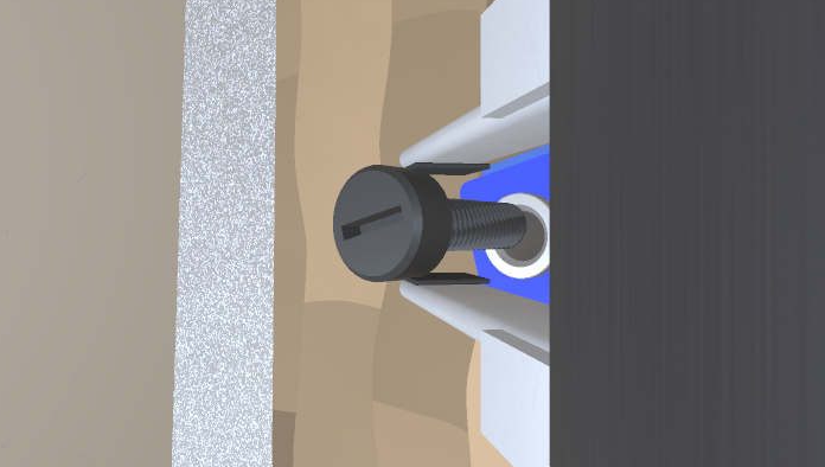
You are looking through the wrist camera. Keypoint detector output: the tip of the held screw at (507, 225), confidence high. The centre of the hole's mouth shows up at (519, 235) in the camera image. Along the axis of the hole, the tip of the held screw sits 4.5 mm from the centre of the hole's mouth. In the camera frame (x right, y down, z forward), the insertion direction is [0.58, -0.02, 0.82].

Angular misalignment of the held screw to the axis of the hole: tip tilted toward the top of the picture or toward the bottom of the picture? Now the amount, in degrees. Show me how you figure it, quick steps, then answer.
Tip at (507, 225)
50 mm back along its center line: (417, 224)
If it were straight, that would be at (419, 229)
The difference has a component of 5.0 px toward the top of the picture
At about 3.58 px/mm, that's 5.0 / 3.58 = 1.4 mm
Its tail end leans asin(1.4 / 50) = 2° that way, so its tip points toward the bottom of the picture
Final answer: down, 2 deg

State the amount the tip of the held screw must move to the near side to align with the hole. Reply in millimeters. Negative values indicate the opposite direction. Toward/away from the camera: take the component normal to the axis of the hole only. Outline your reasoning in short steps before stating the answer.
Tip at (507, 225), hole at (519, 235)
Gap along the axis ≈ 4.5 mm
Pushed straight in, it lands at (513, 225)
Its miss has a component of 4.8 px to the far side
Scale that way ≈ 2.59 px/mm
Offset = 4.8 / 2.59 = 1.9 mm
Final answer: 1.9

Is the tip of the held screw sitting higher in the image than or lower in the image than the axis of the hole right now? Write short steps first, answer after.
Tip at (507, 225), hole at (519, 235)
Gap along the axis ≈ 4.5 mm
Pushed straight in, it lands at (513, 225)
Its miss has a component of 10.6 px toward the top of the picture
Scale that way ≈ 2.92 px/mm
Offset = 10.6 / 2.92 = 3.6 mm
Final answer: higher

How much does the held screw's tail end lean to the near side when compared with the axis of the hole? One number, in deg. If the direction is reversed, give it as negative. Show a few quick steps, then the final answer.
If it were straight, the held screw would be seen about 29° from end-on
It's seen about 30° from end-on
Its tail end leans 30 - 29 = 1° to the far side, so its tip points to the near side
Final answer: -1
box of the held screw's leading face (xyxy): [489, 204, 526, 247]
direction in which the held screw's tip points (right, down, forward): [0.59, 0.01, 0.81]
